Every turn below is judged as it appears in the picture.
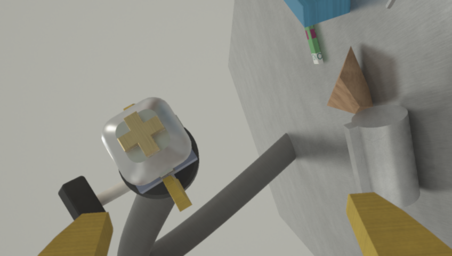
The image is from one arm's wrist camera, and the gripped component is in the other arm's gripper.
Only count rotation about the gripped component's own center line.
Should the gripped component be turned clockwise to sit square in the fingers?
Yes
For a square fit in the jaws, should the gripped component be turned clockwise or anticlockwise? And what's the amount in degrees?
2 degrees clockwise
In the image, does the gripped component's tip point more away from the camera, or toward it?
Toward
